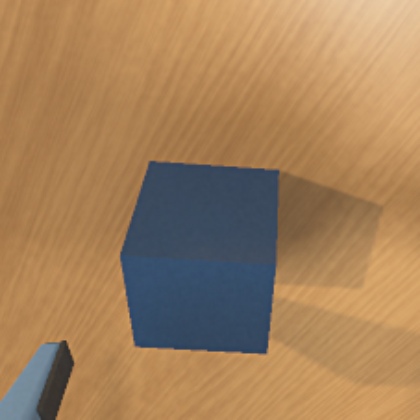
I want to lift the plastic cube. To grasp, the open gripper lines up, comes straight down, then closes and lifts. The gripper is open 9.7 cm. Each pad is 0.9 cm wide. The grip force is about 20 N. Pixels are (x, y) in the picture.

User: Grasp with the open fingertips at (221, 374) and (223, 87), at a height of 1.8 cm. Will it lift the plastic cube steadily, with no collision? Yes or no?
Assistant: Yes
